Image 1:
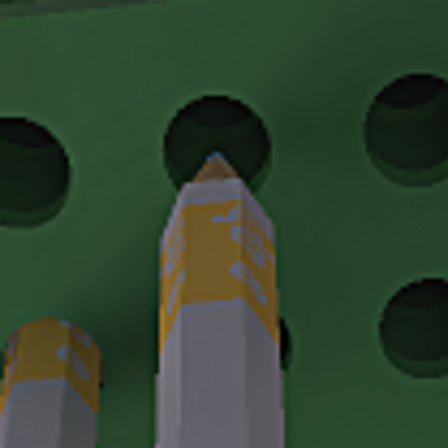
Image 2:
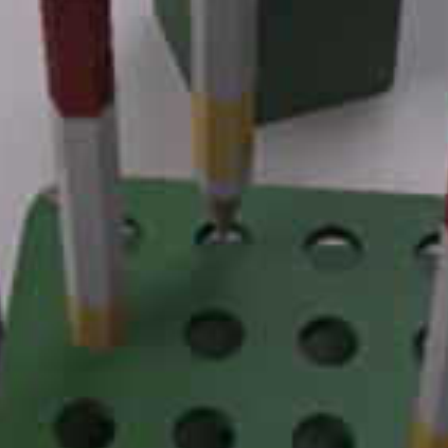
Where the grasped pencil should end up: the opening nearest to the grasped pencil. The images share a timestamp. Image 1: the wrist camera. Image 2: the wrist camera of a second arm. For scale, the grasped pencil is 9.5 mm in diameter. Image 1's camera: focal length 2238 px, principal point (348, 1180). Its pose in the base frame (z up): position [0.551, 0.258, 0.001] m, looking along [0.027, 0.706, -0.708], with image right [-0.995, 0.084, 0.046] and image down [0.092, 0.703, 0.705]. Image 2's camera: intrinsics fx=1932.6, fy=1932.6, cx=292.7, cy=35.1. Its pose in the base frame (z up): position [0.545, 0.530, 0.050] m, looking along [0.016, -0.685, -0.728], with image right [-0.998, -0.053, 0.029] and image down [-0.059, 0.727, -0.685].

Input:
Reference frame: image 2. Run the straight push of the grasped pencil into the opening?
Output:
Yes. It's lined up and straight, so push it straight in.
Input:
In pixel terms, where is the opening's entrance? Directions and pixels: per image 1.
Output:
(217, 152)
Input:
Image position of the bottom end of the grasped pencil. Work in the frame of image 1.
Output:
(217, 157)
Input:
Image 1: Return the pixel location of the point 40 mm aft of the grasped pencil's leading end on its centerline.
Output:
(219, 356)
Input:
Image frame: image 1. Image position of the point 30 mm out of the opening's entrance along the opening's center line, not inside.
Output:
(218, 295)
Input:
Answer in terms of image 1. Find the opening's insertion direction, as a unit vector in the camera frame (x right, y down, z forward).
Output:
[-0.05, -0.70, 0.71]
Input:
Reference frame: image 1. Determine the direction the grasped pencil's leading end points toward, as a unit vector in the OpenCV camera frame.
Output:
[-0.05, -0.70, 0.71]
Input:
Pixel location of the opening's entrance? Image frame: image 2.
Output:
(223, 242)
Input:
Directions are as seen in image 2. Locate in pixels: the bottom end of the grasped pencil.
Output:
(223, 239)
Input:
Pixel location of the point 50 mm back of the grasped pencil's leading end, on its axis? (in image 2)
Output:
(223, 33)
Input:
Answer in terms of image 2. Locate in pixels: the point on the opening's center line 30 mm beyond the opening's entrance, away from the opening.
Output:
(223, 125)
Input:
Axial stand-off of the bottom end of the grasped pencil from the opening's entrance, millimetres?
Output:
1 mm
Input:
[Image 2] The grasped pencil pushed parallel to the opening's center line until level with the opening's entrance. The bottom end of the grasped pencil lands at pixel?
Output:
(223, 243)
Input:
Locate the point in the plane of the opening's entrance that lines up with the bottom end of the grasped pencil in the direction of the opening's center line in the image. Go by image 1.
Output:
(217, 153)
